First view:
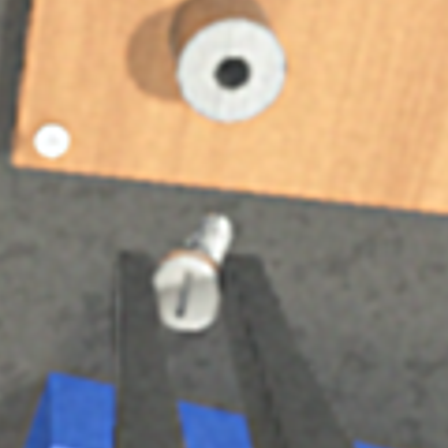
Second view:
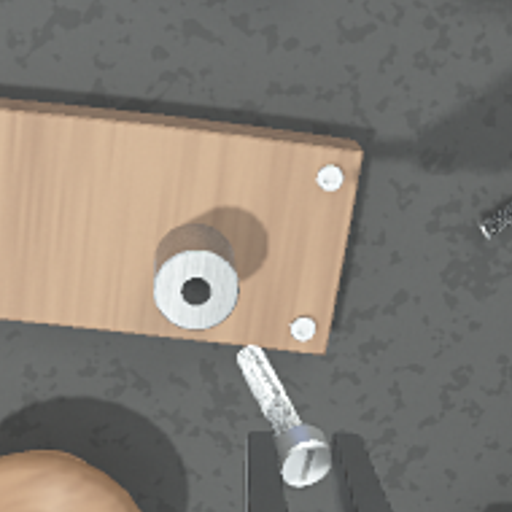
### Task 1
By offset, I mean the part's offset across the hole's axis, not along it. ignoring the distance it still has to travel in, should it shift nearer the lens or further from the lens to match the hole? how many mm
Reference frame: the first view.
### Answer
nearer the lens, 2.5 mm

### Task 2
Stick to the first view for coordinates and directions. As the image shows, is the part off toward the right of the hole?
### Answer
No

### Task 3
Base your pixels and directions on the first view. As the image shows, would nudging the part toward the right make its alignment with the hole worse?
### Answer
No

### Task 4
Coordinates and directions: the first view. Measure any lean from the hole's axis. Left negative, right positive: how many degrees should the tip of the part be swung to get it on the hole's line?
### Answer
-10°

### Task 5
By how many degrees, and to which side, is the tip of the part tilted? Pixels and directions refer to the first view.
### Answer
10° to the right

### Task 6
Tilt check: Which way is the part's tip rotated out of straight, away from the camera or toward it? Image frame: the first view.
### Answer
The tip is rotated 16° away from the camera.

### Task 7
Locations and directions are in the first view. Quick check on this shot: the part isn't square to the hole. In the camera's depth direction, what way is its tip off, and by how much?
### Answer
Away from the camera, 16°

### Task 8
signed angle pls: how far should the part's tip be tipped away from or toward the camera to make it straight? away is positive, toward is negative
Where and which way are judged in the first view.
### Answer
-16°
